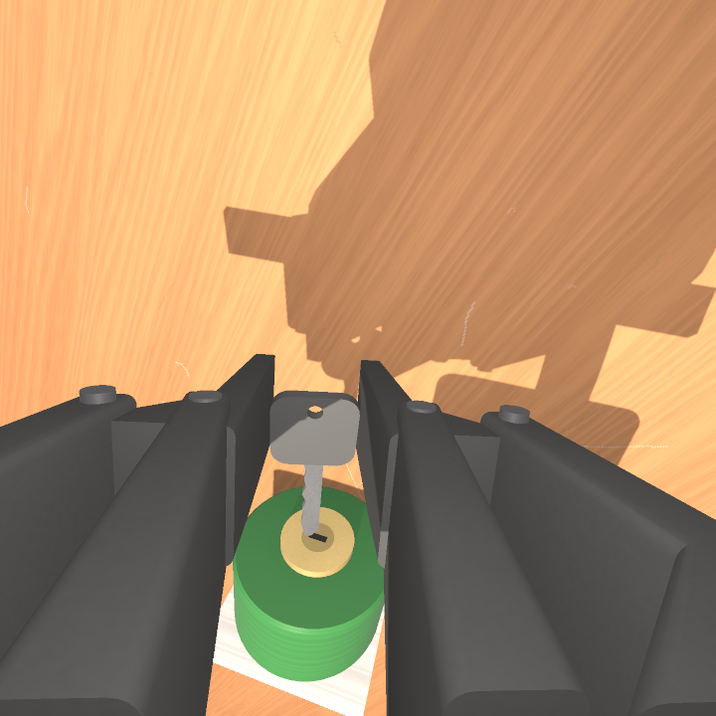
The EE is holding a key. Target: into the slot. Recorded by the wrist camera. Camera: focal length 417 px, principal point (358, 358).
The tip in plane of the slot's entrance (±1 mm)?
No
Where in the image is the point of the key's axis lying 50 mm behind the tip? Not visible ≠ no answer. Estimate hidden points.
(315, 403)
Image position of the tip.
(308, 532)
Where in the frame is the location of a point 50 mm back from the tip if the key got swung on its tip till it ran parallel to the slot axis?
(322, 404)
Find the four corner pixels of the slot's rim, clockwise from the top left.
(310, 531), (327, 537), (325, 542), (308, 537)
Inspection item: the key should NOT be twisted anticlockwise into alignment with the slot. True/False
True
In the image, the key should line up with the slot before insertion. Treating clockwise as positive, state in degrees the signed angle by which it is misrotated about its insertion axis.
-18°
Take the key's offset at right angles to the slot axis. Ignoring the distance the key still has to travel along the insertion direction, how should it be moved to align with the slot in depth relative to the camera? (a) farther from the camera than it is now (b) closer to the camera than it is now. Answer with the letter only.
a
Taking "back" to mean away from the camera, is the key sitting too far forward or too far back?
too far forward
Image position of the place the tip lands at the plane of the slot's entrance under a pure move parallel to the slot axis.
(303, 573)
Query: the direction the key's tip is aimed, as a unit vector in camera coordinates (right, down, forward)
[-0.10, 0.86, 0.50]
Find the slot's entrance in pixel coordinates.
(317, 537)
